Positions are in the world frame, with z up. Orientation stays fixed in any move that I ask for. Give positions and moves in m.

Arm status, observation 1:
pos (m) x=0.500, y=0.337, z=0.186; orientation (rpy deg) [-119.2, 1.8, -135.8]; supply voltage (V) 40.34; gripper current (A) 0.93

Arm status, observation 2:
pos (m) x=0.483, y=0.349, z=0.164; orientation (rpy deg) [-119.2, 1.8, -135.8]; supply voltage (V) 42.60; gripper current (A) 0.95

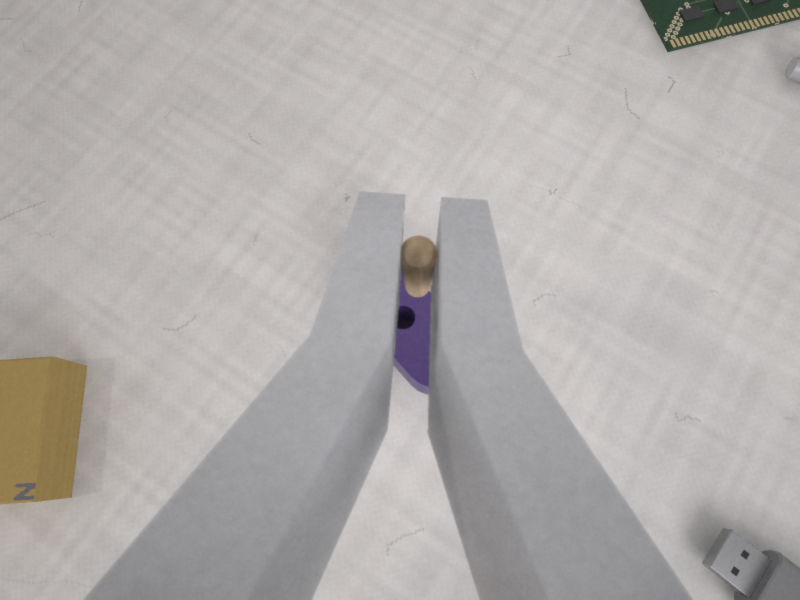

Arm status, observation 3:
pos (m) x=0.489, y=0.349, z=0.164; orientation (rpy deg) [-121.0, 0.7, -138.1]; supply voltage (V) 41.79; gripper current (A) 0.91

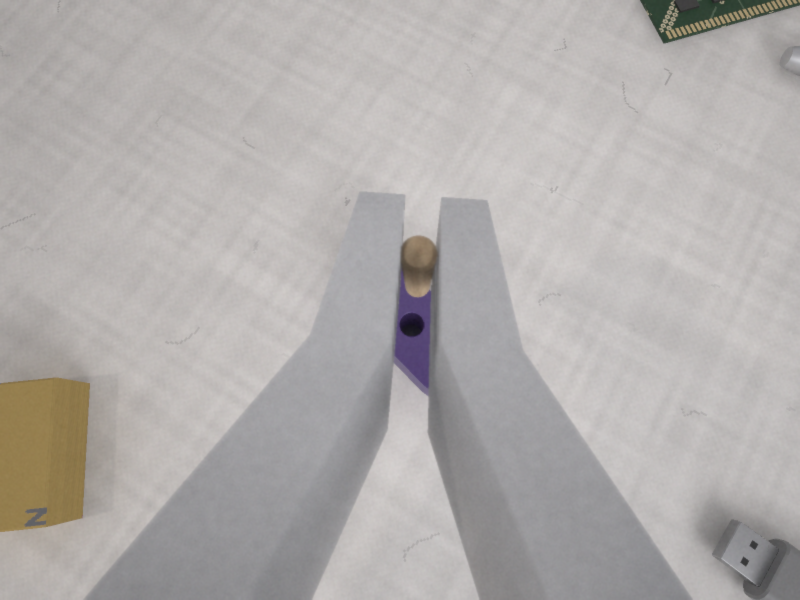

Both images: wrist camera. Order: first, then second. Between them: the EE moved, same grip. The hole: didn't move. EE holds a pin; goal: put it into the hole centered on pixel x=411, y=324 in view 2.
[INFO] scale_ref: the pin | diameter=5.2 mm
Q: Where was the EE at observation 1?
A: x=0.500, y=0.337, z=0.186
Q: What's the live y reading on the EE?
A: 0.349
